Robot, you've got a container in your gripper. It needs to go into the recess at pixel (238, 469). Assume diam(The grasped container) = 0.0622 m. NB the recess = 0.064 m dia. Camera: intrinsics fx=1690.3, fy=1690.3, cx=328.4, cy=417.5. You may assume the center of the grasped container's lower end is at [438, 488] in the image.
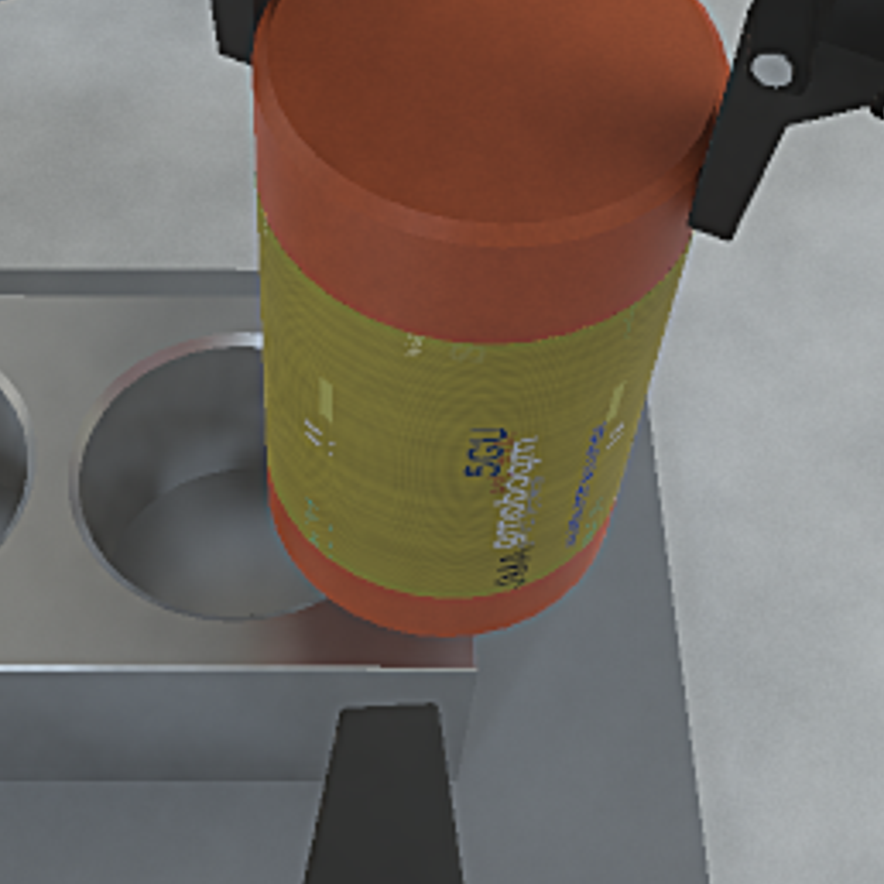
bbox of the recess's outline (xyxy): [78, 341, 396, 610]
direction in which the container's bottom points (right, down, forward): [-0.01, 0.56, 0.83]
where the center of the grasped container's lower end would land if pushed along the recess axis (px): [430, 551]
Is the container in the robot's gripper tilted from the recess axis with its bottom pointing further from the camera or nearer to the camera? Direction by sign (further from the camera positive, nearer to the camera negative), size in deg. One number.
0
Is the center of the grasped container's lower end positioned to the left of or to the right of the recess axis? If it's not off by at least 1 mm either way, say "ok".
right
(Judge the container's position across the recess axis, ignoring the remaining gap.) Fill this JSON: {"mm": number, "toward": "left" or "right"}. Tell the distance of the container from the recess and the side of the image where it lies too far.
{"mm": 38.3, "toward": "right"}
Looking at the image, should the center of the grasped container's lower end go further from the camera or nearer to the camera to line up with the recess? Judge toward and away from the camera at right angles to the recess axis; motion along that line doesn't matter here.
further
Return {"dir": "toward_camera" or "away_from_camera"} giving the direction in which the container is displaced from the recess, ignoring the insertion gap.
{"dir": "toward_camera"}
